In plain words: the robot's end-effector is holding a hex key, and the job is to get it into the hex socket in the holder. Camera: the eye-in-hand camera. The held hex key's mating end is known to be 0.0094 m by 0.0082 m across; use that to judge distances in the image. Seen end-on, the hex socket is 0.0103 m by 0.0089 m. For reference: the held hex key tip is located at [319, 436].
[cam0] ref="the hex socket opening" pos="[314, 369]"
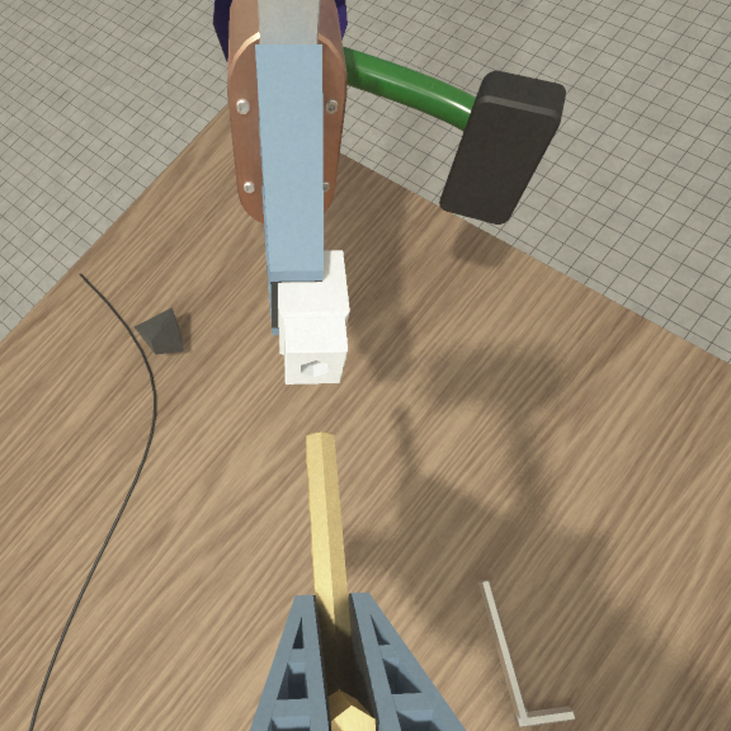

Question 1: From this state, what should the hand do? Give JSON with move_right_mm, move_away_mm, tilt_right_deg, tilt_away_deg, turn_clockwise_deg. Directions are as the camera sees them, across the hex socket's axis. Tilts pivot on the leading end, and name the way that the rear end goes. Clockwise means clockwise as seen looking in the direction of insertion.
{"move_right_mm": 0.0, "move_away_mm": 0.0, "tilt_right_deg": 0, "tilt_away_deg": 0, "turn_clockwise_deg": 0}
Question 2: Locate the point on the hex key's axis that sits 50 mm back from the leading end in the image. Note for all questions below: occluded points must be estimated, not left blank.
[332, 621]
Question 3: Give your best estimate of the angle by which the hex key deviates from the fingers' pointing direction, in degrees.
42°
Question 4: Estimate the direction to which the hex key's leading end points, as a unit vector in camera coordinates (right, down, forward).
[-0.04, -0.91, 0.40]
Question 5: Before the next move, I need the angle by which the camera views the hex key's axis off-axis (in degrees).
68°
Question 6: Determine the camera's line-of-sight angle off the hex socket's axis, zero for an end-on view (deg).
59°
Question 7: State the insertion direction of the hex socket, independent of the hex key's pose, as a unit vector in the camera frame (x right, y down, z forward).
[-0.04, -0.91, 0.40]
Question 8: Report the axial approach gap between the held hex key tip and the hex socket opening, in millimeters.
23 mm
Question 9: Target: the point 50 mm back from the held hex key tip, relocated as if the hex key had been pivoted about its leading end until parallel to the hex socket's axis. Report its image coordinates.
[332, 621]
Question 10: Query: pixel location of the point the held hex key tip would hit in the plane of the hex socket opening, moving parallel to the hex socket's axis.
[314, 369]
